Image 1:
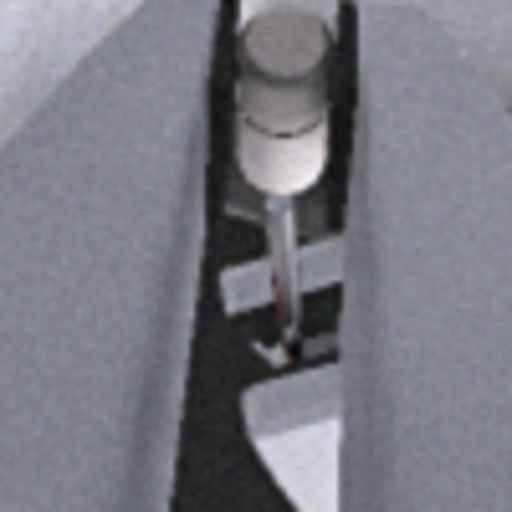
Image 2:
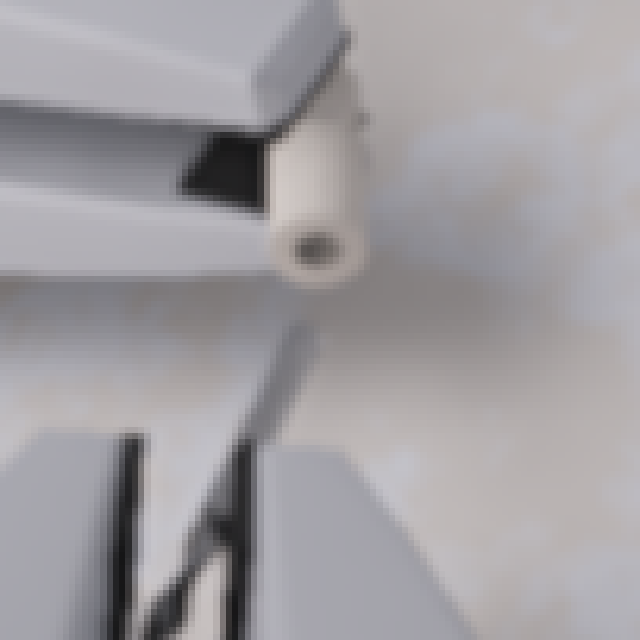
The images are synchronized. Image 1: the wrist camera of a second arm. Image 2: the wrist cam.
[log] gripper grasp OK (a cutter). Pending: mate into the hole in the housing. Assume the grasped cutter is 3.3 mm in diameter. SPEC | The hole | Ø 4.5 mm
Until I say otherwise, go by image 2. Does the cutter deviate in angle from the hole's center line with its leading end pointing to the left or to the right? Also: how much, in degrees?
19 degrees right
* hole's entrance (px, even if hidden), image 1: (281, 155)
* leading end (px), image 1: (279, 200)
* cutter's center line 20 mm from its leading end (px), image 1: (288, 306)
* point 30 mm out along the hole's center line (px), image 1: (277, 256)
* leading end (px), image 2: (308, 334)
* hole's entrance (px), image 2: (317, 251)
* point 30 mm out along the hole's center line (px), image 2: (316, 519)
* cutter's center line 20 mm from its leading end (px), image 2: (224, 503)
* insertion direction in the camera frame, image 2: [0.09, -0.69, 0.72]
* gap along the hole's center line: 10 mm
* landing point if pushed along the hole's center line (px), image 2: (308, 252)
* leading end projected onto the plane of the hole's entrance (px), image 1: (280, 162)

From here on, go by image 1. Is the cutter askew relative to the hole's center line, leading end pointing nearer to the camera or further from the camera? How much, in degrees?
18 degrees further
